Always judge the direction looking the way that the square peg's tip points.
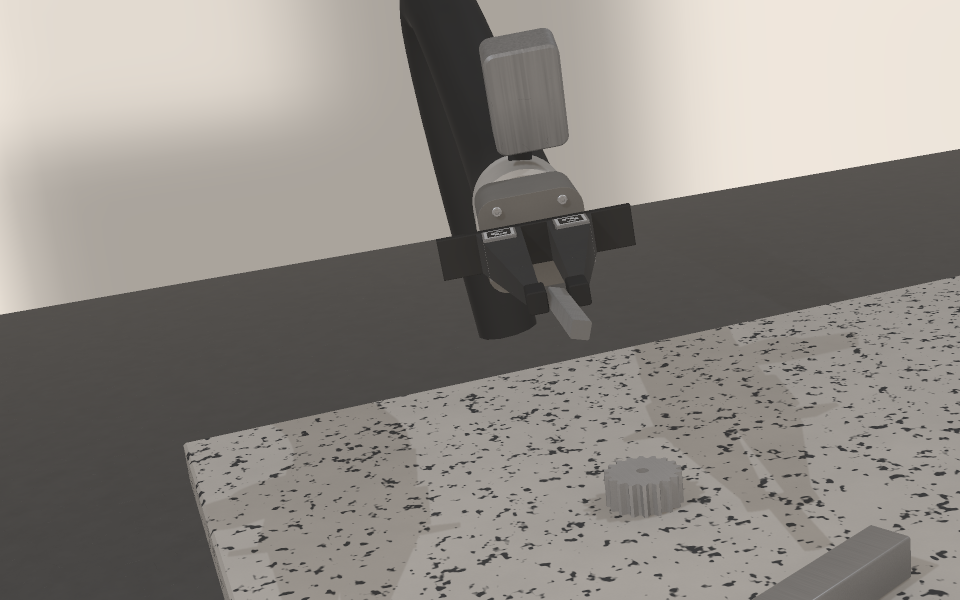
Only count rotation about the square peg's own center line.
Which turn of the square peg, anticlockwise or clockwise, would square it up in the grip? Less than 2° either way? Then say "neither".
Clockwise

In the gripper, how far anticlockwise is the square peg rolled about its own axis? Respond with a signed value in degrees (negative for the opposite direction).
18
